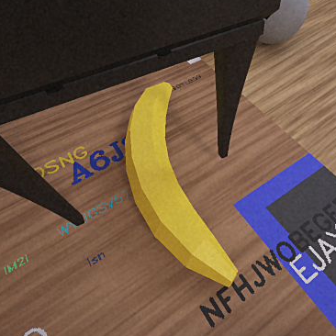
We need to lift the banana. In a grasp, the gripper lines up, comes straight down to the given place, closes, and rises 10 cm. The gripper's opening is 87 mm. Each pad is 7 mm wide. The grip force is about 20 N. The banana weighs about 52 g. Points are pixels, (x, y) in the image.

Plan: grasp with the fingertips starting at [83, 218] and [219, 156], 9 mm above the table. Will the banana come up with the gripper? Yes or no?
Yes
